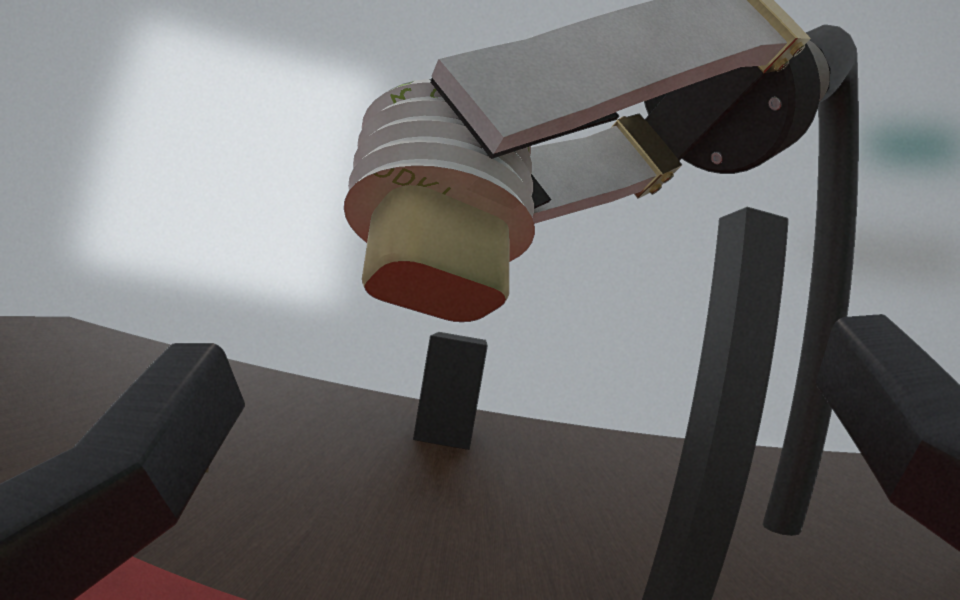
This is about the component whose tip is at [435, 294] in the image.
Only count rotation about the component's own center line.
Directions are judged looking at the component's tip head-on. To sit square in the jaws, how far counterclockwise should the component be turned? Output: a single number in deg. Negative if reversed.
+13
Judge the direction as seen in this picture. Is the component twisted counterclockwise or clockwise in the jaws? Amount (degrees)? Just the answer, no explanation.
13° clockwise
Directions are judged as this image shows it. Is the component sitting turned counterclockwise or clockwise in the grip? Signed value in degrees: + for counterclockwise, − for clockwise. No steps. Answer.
-13
